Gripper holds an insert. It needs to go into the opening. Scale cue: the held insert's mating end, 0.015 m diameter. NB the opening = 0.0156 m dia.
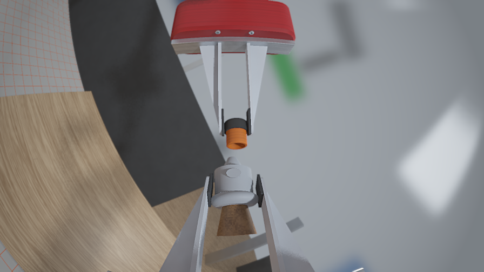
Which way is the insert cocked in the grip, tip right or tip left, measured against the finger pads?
Left
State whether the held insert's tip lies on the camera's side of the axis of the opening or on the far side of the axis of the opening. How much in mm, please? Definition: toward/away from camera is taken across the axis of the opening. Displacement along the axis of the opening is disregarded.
Can't tell exactly from this view: somewhere between 2.0 mm to the camera's side and 9.0 mm to the far side. I'd look again from closer, or from another side.
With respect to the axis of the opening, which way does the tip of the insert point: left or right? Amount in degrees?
0°
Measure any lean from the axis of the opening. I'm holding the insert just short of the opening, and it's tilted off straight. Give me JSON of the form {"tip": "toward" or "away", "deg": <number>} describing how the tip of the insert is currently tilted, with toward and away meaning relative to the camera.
{"tip": "away", "deg": 8}
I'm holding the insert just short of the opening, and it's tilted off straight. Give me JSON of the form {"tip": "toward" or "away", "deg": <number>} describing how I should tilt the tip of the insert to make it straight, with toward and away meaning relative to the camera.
{"tip": "toward", "deg": 8}
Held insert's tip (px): (232, 158)
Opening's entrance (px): (236, 146)
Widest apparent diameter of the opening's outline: 17 px
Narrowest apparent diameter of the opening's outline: 6 px
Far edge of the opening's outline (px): (236, 149)
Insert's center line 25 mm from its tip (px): (233, 185)
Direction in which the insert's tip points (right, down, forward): [-0.07, -0.84, 0.53]
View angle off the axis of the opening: 69°
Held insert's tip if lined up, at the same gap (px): (237, 158)
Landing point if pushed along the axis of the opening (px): (231, 146)
